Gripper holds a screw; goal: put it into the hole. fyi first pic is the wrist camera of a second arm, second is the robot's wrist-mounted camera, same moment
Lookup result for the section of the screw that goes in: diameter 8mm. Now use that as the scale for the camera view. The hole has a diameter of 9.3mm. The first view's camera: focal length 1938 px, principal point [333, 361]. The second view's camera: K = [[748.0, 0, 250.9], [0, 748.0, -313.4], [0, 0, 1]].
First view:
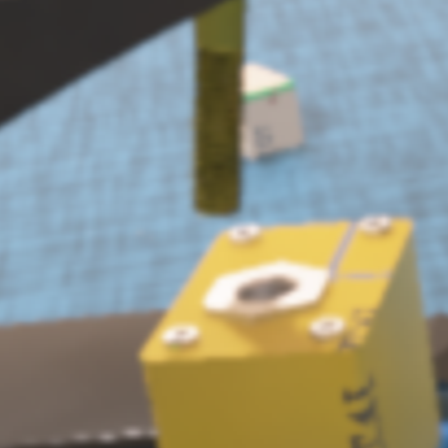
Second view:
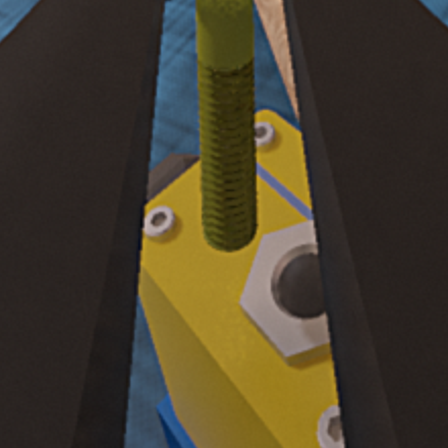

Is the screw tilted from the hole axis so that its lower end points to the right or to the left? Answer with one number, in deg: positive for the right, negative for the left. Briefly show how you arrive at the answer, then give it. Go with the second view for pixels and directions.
Lower end at [229, 229]
30 mm back along its center line: [225, 30]
If it were straight, that would be at [182, 47]
The difference has a component of 45.4 px to the right
At about 7.68 px/mm, that's 45.4 / 7.68 = 5.9 mm
Its top leans asin(5.9 / 30) = 11° that way, so its lower end points to the left
So: -11
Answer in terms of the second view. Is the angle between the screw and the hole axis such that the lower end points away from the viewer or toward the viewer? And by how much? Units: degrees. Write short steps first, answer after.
If it were straight, the screw would be seen about 42° from end-on
It's seen about 46° from end-on
Its top leans 46 - 42 = 4° away from the viewer, so its lower end points toward the viewer
So: 4° toward
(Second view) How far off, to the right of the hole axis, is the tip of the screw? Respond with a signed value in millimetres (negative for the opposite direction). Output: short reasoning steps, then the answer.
Lower end at [229, 229], hole at [307, 280]
Gap along the axis ≈ 11.7 mm
Pushed straight in, it lands at [246, 293]
Its miss has a component of 63.0 px to the left
Scale that way ≈ 7.12 px/mm
Offset = 63.0 / 7.12 = 8.8 mm
So: -8.8
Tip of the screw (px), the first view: [216, 208]
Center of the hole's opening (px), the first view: [266, 288]
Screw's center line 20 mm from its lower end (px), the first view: [218, 85]
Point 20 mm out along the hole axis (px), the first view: [245, 165]
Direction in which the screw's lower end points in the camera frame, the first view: [-0.05, 0.88, 0.48]
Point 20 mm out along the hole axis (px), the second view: [281, 167]
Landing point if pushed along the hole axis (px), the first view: [229, 277]
